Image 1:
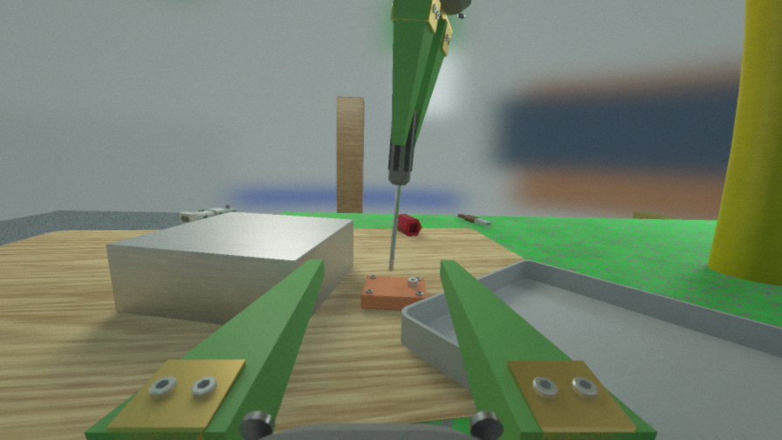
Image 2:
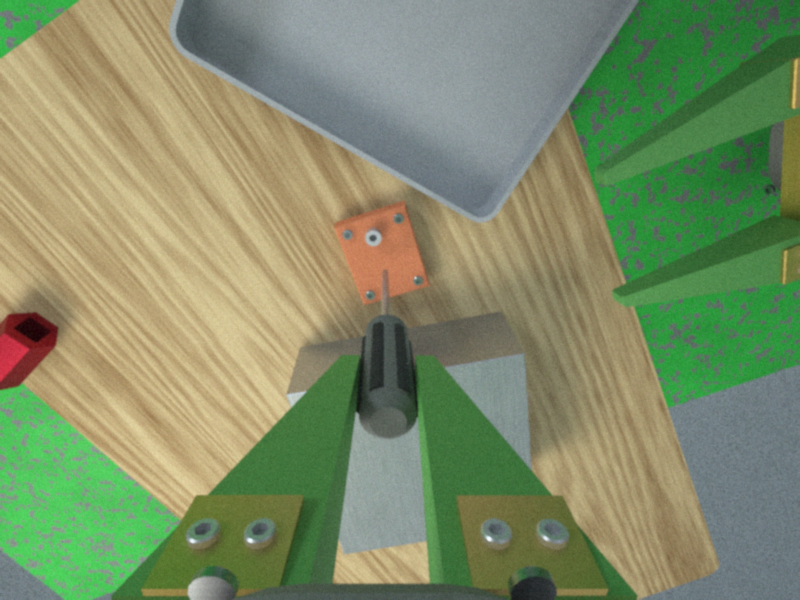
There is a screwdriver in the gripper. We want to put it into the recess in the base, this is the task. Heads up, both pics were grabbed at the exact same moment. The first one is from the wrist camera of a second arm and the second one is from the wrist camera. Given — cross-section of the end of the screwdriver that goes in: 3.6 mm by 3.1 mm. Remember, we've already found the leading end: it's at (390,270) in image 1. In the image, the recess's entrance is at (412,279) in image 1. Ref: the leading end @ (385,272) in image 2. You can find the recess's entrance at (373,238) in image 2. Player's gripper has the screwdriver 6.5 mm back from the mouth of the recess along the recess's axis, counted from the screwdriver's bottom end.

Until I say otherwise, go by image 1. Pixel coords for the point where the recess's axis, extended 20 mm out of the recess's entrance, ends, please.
(413,254)
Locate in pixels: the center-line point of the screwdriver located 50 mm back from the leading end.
(396,206)
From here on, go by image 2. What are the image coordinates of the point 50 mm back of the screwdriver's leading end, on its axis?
(386,312)
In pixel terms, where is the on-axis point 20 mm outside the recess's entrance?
(373,251)
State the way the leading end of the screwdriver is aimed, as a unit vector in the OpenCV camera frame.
[-0.04, -0.39, 0.92]
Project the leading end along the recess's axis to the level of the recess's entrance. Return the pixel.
(385,267)
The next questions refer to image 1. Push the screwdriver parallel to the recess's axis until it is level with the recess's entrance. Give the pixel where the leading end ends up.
(390,278)
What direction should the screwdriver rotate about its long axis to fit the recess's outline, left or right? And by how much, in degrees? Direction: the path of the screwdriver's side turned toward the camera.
Hard to tell from this view: probably between 26° left and 9° right. A closer look or another angle would help.
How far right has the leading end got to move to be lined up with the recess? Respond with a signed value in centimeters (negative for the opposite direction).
1.70
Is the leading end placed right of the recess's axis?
No
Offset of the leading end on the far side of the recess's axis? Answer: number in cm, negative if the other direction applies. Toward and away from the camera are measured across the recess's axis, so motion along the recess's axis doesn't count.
-0.09
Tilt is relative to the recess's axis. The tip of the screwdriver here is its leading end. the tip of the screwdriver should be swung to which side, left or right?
right
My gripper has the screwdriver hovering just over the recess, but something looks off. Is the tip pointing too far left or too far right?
Too far left.
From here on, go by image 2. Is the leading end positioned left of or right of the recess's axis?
Right
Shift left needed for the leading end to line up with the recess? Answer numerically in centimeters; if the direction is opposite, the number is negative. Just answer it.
0.58
